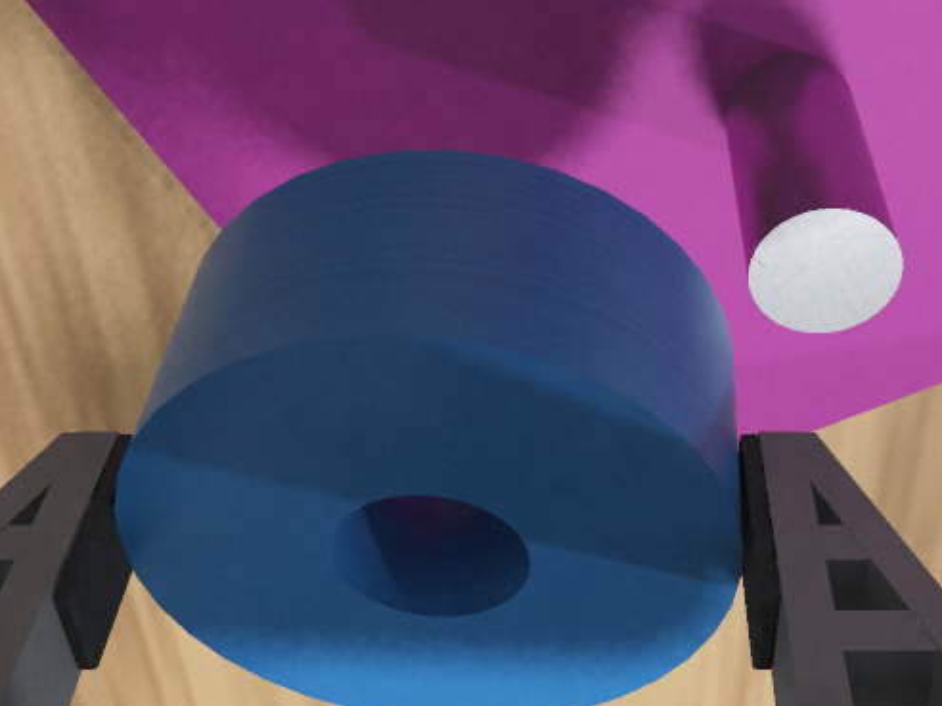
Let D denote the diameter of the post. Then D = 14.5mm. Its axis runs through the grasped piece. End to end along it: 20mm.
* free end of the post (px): [825, 272]
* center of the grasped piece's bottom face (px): [461, 367]
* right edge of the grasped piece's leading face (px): [733, 362]
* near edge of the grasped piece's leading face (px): [418, 147]
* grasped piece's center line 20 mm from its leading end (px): [430, 558]
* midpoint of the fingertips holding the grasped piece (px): [442, 468]
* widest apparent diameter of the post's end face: 155 px
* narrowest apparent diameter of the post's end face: 122 px
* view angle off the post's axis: 37°
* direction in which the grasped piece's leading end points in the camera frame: [0.04, -0.67, 0.74]
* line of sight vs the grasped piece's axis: 46°
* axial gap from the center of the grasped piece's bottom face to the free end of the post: 14 mm
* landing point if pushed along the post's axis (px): [473, 269]
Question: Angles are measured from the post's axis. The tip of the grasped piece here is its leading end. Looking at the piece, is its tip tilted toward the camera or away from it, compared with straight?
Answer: toward
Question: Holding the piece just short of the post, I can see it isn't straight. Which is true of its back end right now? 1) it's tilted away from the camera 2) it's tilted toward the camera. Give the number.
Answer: 1
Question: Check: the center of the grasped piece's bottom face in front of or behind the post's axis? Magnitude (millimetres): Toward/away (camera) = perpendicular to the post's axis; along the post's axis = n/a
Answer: in front, 3 mm
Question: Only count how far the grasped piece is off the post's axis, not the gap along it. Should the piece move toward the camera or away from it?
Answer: away
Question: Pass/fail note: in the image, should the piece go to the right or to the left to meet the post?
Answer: To the right
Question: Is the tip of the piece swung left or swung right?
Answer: It's swung right.
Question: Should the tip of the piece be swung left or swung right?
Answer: It should be swung left.
